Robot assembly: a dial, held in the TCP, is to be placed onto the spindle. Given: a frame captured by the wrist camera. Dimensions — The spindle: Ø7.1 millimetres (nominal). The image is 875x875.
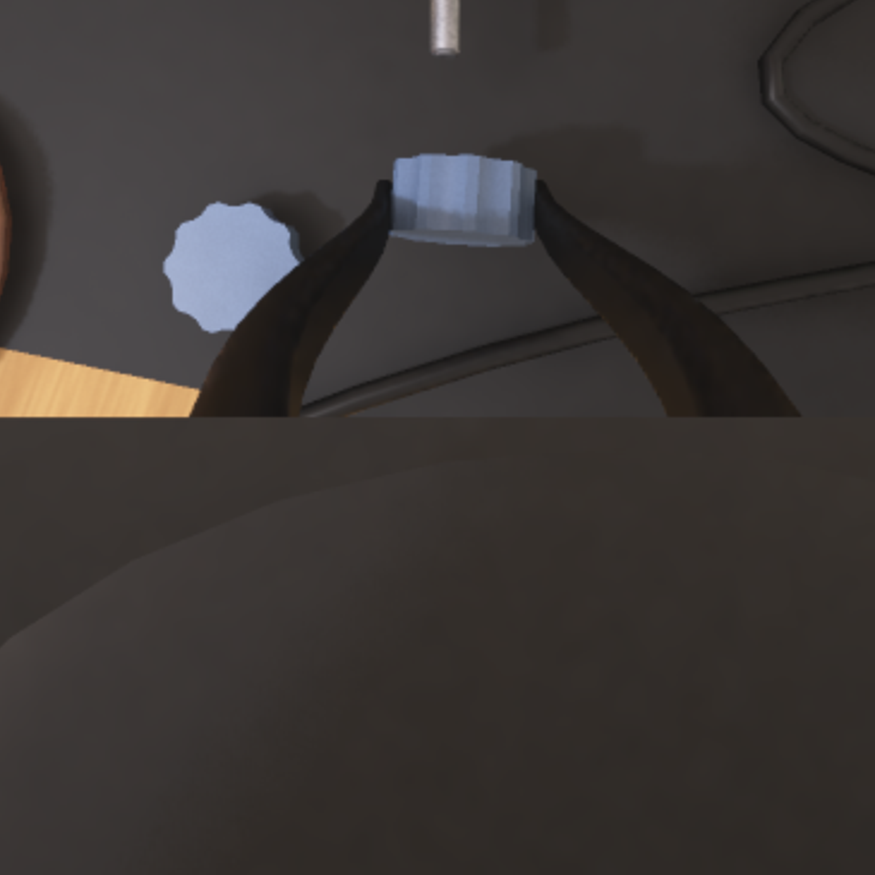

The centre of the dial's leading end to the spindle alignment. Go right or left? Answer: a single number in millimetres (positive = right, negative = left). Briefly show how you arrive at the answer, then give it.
Leading end at (464, 169), spindle at (445, 56)
Gap along the axis ≈ 26.7 mm
Pushed straight on, it lands at (463, 60)
Its miss has a component of 18.2 px right
Scale that way ≈ 4.17 px/mm
Offset = 18.2 / 4.17 = 4.4 mm
So: -4.4
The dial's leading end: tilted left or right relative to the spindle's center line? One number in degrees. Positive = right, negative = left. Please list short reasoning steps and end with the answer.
Leading end at (464, 169)
10 mm back along its center line: (461, 211)
If it were straight, that would be at (464, 211)
The difference has a component of 2.9 px left
At about 4.25 px/mm, that's 2.9 / 4.25 = 0.7 mm
Its rear end leans asin(0.7 / 10) = 4° that way, so its leading end points right
So: 4
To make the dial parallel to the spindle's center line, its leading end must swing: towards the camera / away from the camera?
towards
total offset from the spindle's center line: 5.5 mm
